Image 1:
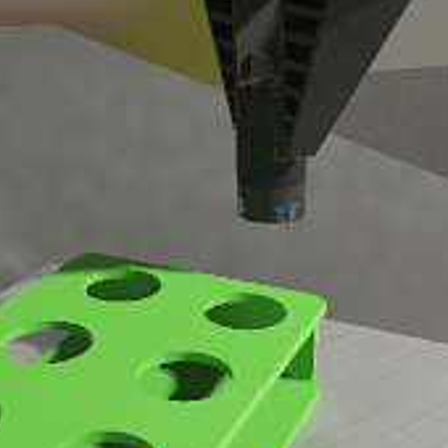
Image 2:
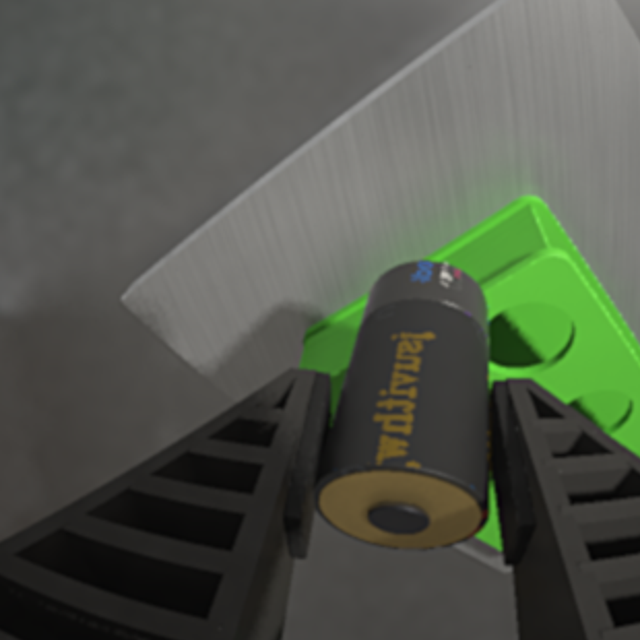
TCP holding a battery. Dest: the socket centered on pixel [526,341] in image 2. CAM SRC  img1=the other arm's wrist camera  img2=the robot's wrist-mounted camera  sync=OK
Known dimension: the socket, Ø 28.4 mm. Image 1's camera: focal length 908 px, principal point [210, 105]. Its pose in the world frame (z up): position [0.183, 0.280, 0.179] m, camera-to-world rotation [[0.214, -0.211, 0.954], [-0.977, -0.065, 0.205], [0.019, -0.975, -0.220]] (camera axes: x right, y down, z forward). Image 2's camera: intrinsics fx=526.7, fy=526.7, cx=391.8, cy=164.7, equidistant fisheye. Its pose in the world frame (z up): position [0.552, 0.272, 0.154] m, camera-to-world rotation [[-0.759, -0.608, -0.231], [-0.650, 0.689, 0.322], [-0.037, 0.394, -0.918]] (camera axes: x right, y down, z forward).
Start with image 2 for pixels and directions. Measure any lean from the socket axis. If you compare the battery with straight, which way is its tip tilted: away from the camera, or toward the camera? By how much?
Away from the camera, 2 degrees
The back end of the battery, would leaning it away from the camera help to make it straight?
Yes
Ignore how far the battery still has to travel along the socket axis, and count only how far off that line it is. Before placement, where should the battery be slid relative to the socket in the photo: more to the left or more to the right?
It should be slid more to the right.
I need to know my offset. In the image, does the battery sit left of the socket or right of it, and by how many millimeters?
Left of it, 23 mm
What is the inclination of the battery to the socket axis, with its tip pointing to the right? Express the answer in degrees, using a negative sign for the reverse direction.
5
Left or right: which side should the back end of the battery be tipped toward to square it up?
Right
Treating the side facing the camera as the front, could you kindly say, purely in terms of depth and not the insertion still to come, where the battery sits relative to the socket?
In front of it
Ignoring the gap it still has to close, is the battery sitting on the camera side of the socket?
Yes
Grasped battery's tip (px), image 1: [271, 215]
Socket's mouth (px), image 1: [244, 310]
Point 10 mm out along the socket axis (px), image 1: [245, 282]
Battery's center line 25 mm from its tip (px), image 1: [271, 149]
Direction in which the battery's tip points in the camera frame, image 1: [0.02, 0.99, 0.14]
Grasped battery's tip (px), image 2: [427, 309]
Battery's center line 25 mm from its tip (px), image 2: [416, 394]
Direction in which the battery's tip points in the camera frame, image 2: [0.13, -0.38, 0.91]
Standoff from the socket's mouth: 20 mm
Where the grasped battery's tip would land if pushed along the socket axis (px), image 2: [425, 258]
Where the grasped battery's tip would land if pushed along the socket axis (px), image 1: [270, 265]
